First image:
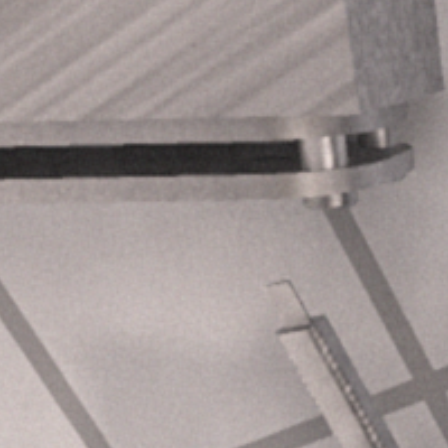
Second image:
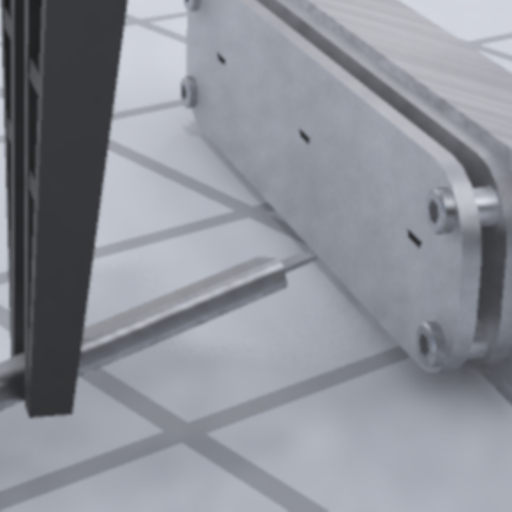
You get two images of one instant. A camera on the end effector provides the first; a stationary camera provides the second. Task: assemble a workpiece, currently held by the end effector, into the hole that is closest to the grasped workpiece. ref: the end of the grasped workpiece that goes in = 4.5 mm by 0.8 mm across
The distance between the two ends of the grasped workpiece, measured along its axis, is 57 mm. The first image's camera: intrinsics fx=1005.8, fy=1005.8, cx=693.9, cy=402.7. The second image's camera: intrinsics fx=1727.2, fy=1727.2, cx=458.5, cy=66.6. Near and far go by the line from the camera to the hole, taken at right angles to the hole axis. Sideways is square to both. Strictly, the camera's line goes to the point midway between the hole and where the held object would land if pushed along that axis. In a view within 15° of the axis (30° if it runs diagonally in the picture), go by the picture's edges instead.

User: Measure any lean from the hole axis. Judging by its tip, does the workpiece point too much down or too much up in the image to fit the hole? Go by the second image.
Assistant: up

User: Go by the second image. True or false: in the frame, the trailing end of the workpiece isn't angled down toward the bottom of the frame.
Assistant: False

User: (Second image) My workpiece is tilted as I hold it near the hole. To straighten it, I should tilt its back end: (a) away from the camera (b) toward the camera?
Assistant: a

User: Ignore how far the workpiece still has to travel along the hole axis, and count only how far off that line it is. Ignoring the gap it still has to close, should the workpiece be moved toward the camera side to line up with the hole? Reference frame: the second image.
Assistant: Yes

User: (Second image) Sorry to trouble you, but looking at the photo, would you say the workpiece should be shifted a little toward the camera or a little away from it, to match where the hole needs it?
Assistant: toward

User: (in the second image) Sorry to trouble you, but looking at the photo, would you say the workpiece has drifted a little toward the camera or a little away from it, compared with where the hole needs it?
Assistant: away

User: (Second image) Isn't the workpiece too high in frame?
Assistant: No

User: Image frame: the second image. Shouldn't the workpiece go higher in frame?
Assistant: Yes

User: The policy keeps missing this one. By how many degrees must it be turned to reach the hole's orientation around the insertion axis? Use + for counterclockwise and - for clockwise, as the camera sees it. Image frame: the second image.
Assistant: -16.2°

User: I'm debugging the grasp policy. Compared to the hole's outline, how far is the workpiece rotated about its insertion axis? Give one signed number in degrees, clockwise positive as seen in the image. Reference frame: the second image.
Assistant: -16.2°
